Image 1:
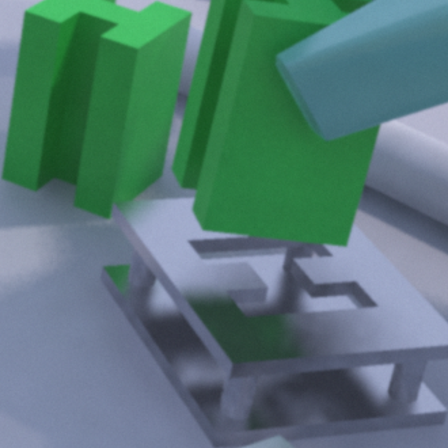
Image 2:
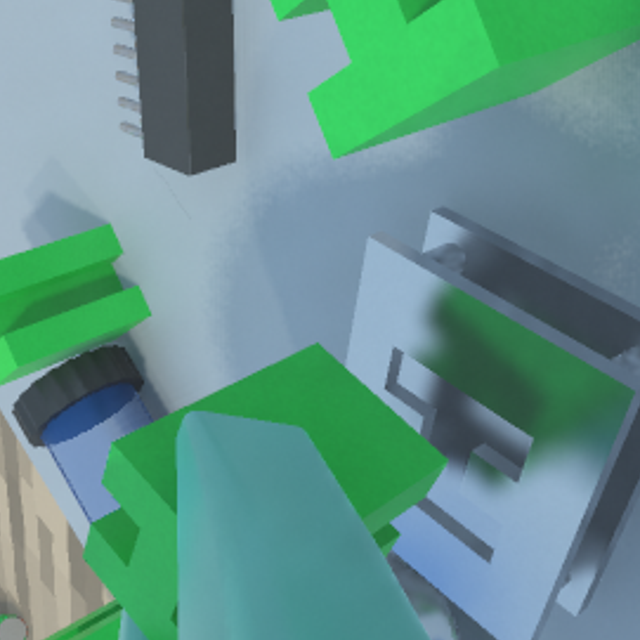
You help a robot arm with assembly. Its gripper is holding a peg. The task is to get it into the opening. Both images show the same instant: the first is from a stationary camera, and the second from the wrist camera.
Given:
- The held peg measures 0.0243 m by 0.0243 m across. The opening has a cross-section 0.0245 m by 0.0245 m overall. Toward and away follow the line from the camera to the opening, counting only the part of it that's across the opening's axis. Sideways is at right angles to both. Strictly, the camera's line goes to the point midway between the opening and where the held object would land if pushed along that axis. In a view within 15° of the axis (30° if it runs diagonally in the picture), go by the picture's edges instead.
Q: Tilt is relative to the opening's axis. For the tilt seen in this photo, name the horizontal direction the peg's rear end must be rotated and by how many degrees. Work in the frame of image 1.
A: Left, 2°

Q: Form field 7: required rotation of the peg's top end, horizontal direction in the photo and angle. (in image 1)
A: Left, 2°

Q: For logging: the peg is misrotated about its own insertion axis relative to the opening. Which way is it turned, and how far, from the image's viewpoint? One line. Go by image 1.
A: clockwise 12 degrees

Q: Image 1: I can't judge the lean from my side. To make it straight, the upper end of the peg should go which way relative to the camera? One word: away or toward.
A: toward

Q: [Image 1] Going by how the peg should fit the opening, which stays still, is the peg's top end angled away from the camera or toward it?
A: The top end is angled 5 degrees away from the camera.

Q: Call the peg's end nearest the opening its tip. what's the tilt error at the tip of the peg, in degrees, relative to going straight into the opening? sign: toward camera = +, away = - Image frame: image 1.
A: +5°

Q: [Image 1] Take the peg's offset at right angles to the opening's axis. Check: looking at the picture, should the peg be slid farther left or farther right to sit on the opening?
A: Farther right

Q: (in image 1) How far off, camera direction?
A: 2.3 mm too close to the camera.
